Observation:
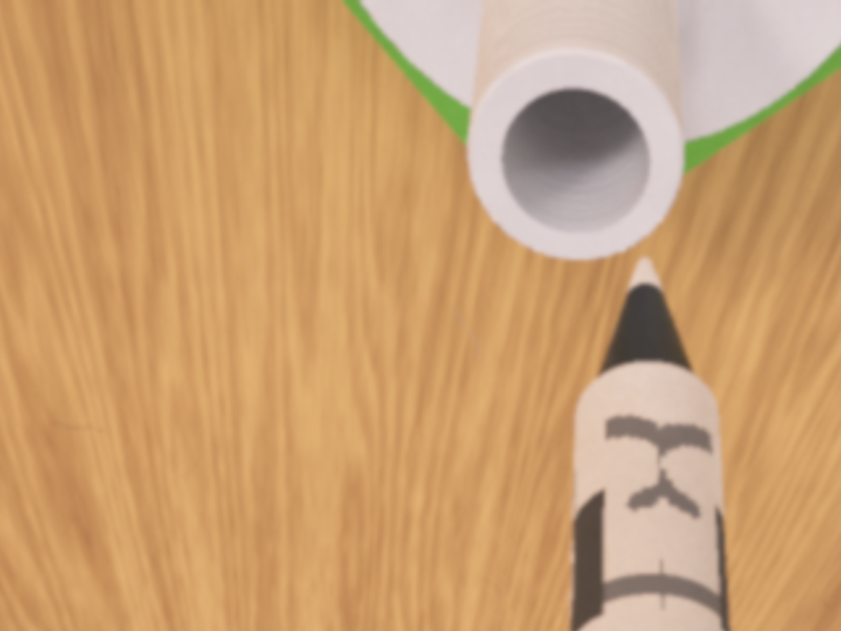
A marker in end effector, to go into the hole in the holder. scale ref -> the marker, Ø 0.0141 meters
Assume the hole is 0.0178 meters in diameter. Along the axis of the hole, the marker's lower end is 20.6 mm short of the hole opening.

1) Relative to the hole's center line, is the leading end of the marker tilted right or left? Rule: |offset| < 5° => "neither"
neither

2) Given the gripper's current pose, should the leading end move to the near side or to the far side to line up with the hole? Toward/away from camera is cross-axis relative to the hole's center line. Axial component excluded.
far side

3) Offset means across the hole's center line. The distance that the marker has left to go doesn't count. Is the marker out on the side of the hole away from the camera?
No

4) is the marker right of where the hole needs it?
yes

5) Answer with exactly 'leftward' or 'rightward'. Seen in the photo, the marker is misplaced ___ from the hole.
rightward

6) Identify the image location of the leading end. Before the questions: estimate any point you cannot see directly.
[644, 263]

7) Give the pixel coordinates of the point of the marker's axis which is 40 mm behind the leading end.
[648, 549]

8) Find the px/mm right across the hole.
8.4

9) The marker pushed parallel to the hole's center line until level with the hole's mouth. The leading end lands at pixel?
[643, 148]

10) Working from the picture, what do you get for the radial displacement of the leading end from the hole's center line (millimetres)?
8.2 mm
